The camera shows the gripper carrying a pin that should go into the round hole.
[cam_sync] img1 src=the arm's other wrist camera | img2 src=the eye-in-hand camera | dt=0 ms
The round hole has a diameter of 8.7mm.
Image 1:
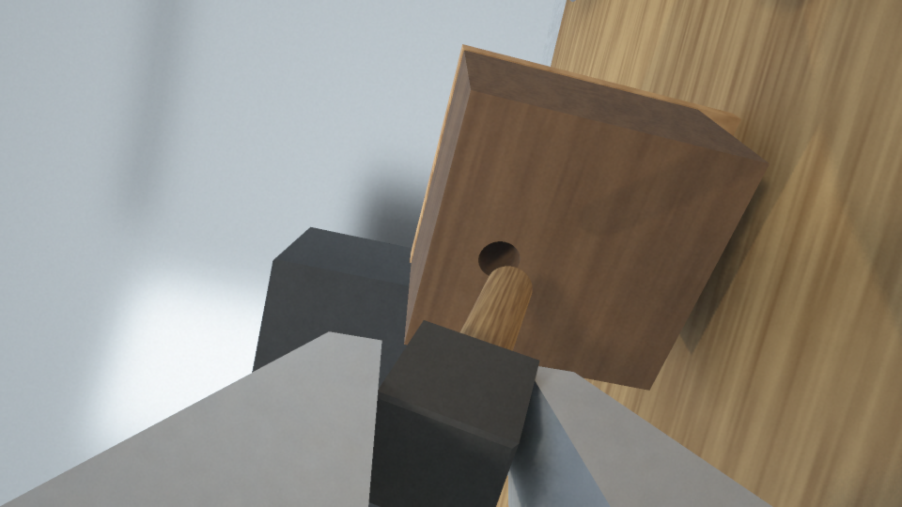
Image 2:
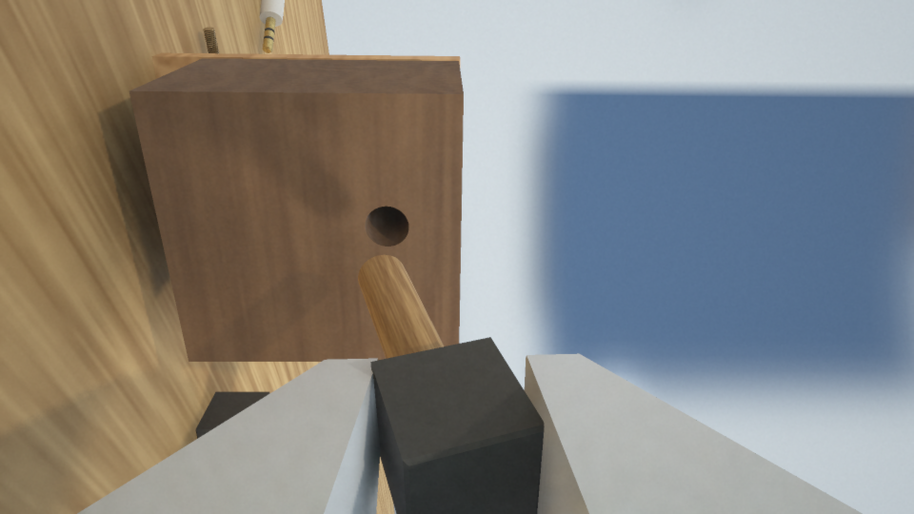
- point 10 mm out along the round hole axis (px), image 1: (503, 285)
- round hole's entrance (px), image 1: (499, 259)
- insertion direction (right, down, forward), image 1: [-0.01, -0.49, 0.87]
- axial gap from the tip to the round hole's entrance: 14 mm
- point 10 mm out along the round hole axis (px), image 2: (382, 248)
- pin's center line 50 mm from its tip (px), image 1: (431, 471)
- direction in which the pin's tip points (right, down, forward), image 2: [-0.31, -0.47, 0.83]
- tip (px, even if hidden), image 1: (510, 285)
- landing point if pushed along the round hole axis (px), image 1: (503, 248)
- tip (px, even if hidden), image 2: (380, 273)
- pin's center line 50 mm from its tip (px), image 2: (475, 493)
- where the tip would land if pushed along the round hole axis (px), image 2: (387, 239)
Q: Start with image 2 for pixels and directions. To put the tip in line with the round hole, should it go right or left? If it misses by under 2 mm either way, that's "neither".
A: neither
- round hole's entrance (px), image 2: (387, 226)
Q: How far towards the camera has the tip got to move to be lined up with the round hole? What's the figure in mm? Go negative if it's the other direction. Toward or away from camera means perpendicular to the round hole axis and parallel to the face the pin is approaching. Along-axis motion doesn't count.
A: 3
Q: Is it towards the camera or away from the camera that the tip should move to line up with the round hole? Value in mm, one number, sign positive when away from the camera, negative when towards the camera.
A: -3
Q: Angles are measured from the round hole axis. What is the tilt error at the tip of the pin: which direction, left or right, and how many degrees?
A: Left, 17°
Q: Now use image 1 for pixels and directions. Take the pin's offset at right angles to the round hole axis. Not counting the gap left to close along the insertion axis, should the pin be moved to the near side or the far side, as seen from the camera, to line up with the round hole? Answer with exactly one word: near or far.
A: far
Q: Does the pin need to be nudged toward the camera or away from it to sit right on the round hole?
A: Away from it
